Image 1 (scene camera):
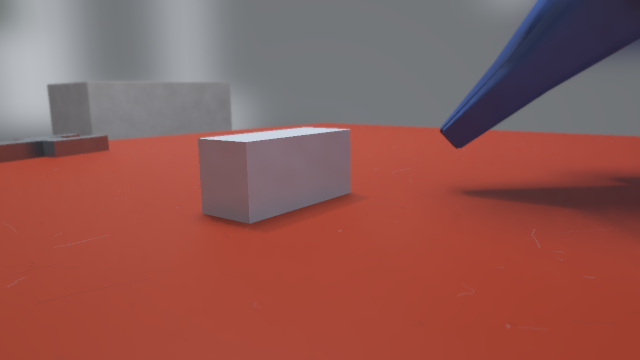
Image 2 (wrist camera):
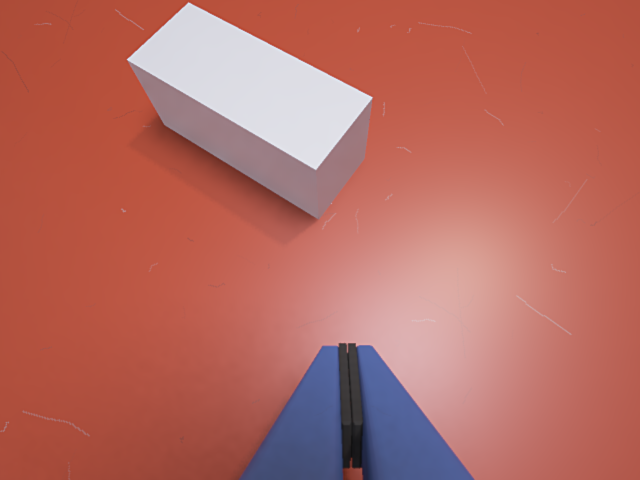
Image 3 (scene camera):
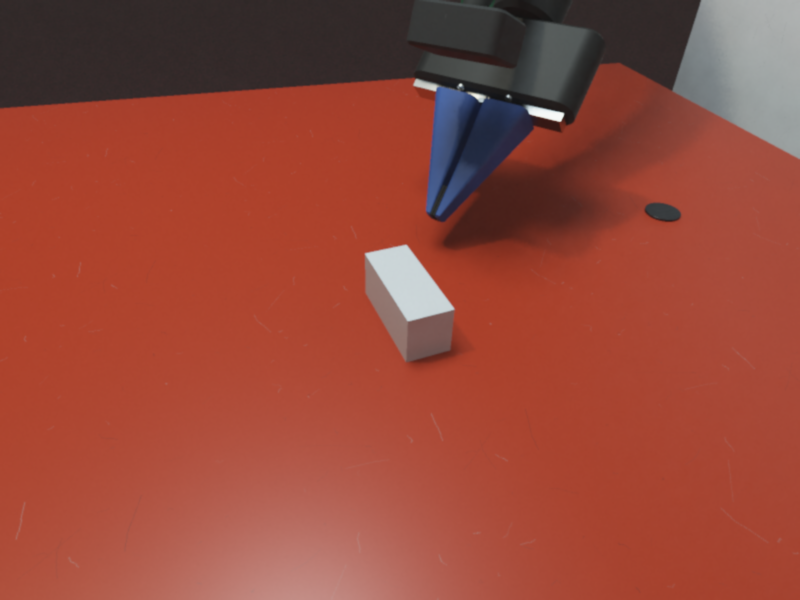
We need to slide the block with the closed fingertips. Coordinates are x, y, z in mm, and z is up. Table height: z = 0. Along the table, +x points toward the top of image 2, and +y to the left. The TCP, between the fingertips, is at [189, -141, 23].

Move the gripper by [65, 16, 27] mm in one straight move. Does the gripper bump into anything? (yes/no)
no

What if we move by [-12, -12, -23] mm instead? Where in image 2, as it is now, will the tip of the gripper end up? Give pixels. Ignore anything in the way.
[390, 421]
